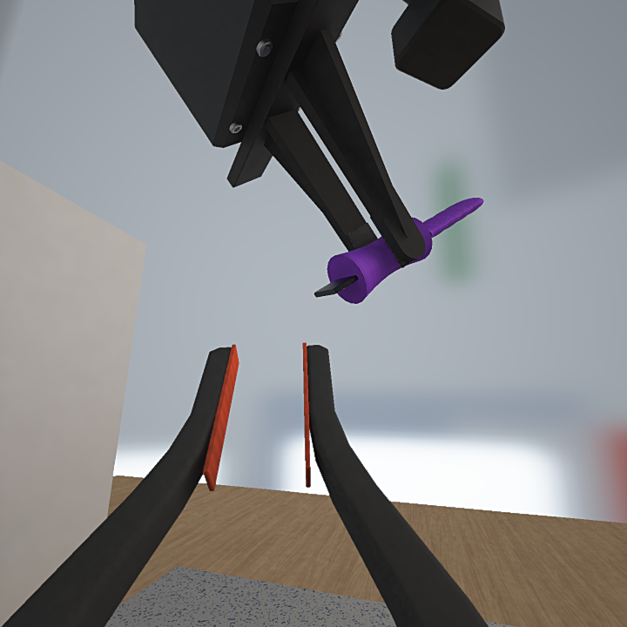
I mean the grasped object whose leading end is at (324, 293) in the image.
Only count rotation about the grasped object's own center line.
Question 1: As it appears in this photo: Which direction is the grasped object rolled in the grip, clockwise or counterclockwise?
Clockwise
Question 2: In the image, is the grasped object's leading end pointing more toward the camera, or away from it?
Toward
